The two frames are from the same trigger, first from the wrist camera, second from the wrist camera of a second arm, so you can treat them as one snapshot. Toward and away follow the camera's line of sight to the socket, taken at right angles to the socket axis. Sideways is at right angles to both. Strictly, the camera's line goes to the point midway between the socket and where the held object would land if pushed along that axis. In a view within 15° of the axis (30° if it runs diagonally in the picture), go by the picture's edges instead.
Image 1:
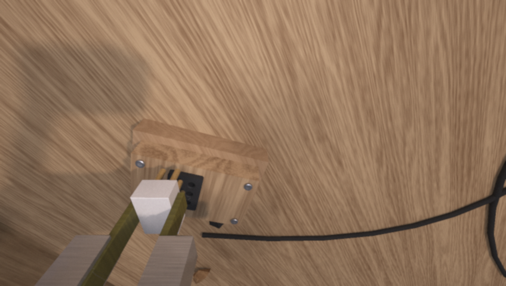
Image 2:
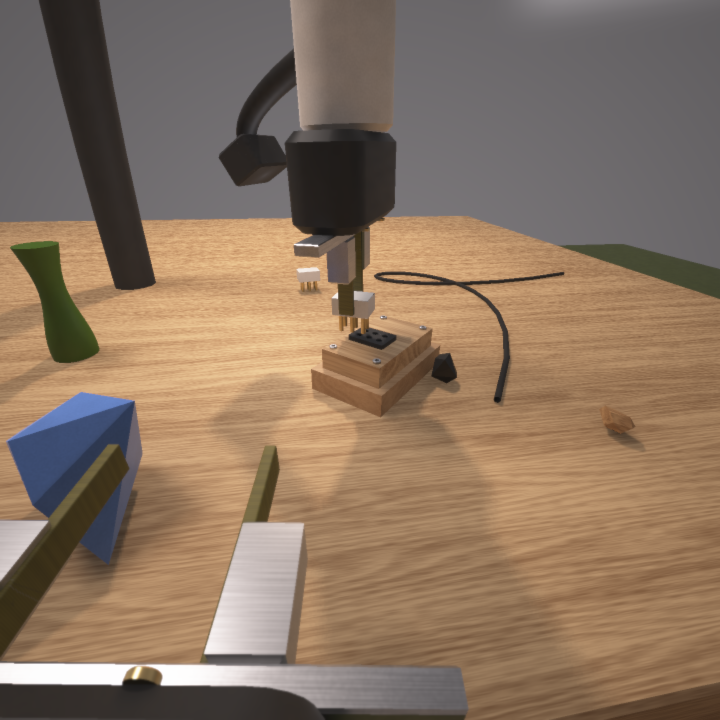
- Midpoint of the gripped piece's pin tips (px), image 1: (173, 181)
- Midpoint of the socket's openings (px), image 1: (182, 193)
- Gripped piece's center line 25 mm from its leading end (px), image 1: (155, 217)
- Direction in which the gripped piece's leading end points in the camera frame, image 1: [0.01, -0.51, 0.86]
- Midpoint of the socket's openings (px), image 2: (372, 335)
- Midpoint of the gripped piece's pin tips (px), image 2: (354, 329)
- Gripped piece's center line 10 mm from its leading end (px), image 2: (353, 316)
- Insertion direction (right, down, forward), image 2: [-0.01, 0.88, 0.47]
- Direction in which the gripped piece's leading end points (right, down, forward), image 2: [0.02, 0.87, 0.49]
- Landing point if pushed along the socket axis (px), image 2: (354, 334)
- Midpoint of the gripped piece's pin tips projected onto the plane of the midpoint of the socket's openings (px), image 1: (175, 177)

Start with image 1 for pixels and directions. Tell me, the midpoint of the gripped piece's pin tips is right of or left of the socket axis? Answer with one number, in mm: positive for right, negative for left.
-7

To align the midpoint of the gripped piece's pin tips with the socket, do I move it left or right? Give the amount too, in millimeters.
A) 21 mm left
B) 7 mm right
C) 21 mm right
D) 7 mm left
B

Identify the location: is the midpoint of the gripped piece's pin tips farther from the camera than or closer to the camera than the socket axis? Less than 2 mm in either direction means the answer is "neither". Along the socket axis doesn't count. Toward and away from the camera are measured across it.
Closer

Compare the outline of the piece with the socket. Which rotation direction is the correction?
Clockwise

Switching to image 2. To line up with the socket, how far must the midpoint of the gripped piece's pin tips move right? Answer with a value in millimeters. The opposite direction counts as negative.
13
